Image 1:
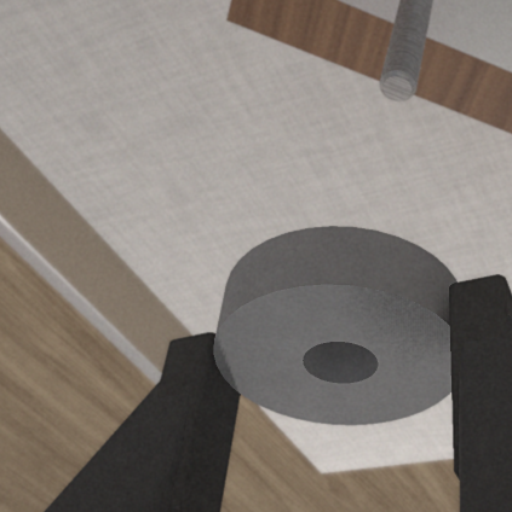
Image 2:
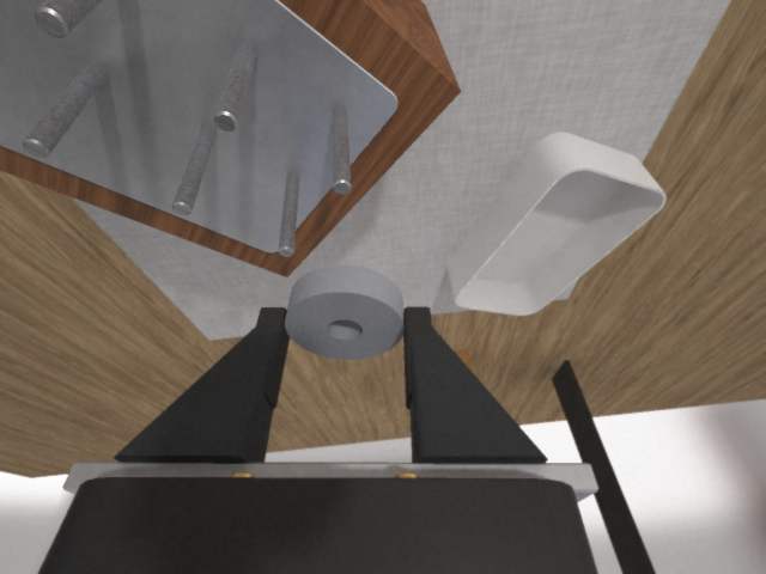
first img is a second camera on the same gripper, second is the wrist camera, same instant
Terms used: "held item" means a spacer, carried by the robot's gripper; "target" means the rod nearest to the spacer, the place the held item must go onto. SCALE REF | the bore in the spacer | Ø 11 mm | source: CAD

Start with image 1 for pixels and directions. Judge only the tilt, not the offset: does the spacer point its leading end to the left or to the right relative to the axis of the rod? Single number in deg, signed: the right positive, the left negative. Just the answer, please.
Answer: -6

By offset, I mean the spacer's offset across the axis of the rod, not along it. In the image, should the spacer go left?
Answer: No

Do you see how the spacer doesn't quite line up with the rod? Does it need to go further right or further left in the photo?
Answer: It needs to go further right.

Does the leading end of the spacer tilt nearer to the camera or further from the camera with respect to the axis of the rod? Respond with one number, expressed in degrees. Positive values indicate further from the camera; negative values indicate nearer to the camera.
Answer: -1

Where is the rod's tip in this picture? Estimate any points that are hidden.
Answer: x=397, y=88

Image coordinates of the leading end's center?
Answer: x=345, y=305

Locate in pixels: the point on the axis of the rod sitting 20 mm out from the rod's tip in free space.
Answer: x=383, y=150

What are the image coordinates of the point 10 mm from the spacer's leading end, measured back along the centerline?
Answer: x=340, y=359

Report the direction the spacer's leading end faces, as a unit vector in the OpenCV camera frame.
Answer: [0.01, -0.76, 0.65]

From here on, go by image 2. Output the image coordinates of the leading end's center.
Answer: x=347, y=302

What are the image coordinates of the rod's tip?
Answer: x=342, y=188

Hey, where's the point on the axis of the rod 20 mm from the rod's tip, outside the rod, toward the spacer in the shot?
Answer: x=342, y=221

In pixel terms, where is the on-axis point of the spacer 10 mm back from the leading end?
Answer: x=345, y=328

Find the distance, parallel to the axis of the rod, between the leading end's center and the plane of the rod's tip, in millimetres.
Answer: 58 mm

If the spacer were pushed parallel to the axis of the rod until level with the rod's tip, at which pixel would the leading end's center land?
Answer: x=343, y=188

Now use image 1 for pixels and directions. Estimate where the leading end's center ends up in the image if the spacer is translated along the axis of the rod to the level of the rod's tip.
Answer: x=393, y=89

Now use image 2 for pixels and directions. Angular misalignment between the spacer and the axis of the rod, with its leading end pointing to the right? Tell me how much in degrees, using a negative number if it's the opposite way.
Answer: 5

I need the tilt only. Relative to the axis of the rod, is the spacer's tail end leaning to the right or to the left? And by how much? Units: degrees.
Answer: left, 5°

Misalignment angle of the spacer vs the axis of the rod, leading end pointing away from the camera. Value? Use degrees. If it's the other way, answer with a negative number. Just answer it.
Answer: 4

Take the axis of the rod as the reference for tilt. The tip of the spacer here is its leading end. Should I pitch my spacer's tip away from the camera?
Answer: No.
